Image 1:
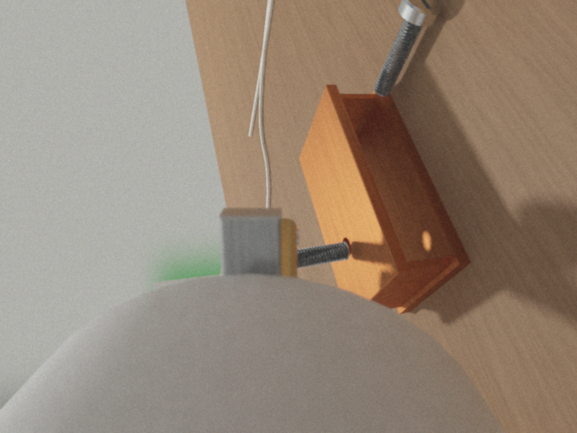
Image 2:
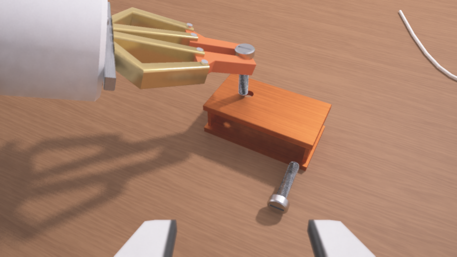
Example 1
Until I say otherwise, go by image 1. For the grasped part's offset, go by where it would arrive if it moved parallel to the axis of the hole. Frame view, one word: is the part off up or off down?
down

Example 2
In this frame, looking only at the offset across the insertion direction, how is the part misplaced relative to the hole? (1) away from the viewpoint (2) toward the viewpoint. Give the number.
2

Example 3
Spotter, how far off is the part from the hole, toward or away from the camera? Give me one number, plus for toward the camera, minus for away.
+4.7 mm

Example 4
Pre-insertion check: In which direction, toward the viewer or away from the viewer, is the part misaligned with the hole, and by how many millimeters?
Toward the viewer, 4.7 mm

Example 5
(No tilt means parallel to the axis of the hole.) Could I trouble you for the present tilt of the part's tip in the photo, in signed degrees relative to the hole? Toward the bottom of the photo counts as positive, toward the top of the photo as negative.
-2.6°
